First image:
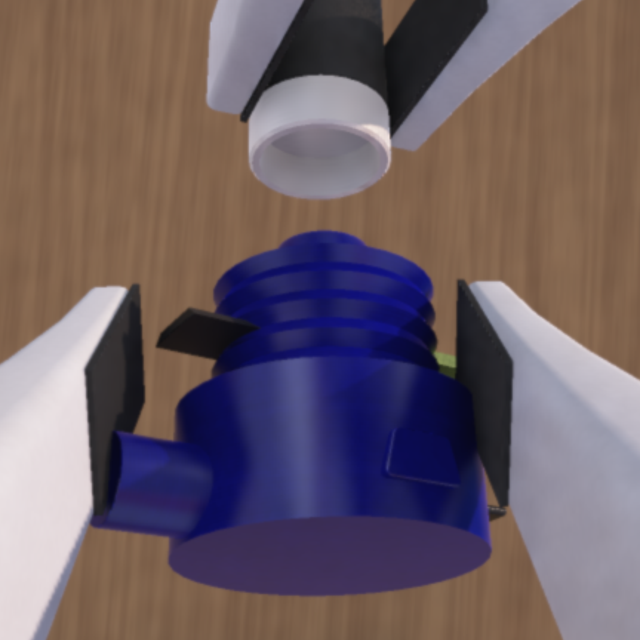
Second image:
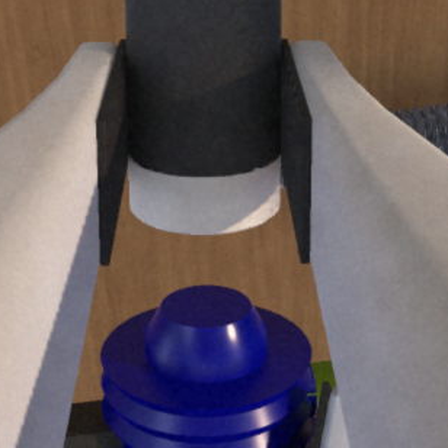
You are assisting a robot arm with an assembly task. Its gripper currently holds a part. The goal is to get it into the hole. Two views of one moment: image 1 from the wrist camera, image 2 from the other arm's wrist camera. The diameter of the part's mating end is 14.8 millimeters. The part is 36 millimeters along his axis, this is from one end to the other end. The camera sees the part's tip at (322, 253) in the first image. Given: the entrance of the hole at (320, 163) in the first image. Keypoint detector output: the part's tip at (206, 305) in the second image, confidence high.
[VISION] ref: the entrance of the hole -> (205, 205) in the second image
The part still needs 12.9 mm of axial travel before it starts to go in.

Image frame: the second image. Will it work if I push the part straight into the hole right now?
Yes. It's lined up and straight, so push it straight in.
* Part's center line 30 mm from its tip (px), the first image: (328, 500)
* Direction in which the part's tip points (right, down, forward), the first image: [-0.03, -0.88, 0.48]
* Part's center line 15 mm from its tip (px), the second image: (207, 417)
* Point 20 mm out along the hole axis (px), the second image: (206, 359)
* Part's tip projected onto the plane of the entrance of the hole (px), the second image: (205, 205)
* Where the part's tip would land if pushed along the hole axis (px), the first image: (320, 163)
